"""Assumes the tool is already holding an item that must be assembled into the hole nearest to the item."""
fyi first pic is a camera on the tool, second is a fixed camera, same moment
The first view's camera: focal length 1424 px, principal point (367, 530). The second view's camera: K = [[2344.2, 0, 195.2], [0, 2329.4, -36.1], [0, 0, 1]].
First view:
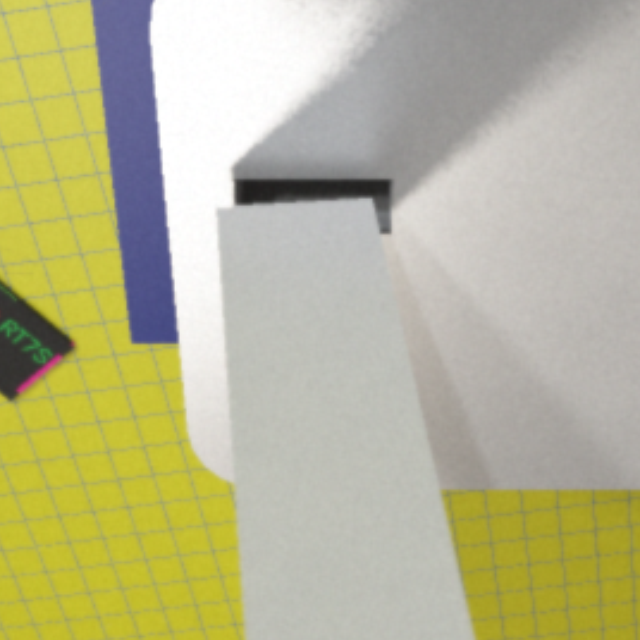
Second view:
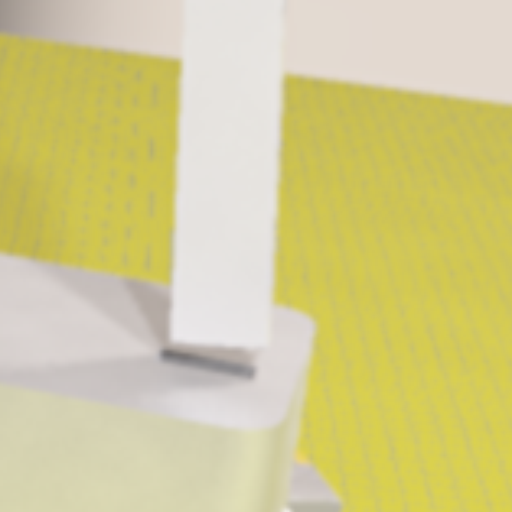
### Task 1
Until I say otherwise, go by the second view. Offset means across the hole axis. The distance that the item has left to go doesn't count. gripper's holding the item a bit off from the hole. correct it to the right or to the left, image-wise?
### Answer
to the left
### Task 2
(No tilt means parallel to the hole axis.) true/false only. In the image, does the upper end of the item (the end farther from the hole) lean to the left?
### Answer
true
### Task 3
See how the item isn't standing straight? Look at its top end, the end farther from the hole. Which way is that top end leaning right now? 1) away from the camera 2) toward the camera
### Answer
1
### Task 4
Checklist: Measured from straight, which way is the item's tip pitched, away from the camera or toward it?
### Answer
The tip is pitched 3° toward the camera.
